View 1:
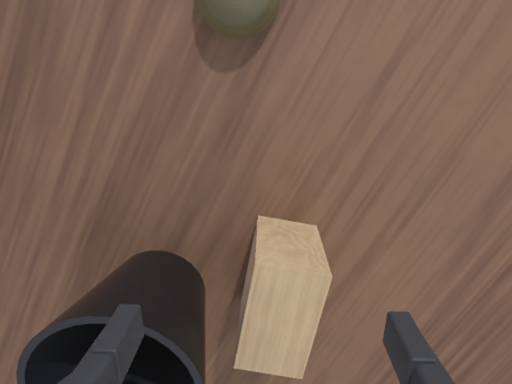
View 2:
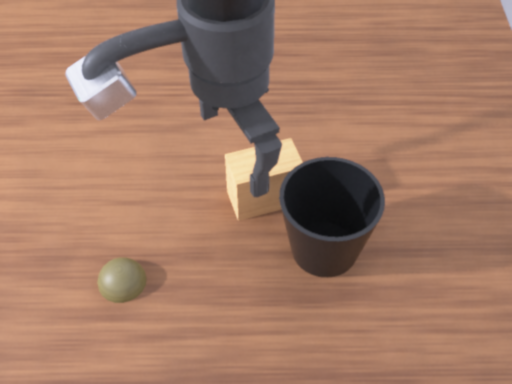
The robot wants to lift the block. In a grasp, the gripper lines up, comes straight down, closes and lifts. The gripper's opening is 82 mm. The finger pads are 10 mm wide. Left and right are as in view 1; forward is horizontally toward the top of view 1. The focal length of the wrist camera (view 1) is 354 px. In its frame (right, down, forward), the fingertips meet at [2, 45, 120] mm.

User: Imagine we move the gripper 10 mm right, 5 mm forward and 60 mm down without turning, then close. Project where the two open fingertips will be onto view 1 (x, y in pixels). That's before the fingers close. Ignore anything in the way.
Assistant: [202, 229] and [368, 233]

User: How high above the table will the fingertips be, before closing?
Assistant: 31 mm

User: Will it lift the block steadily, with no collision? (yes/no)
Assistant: no

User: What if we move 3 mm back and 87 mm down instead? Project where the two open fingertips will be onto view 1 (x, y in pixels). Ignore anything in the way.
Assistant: [193, 222] and [336, 225]

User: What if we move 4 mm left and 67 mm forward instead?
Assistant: [104, 124] and [400, 128]

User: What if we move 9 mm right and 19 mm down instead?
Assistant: [181, 288] and [393, 293]

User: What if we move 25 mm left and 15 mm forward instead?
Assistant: [62, 280] and [311, 286]

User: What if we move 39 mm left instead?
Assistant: [31, 317] and [269, 324]

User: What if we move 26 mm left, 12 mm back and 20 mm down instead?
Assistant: [99, 308] and [299, 314]

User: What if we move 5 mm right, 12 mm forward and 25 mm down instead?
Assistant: [172, 252] and [380, 256]
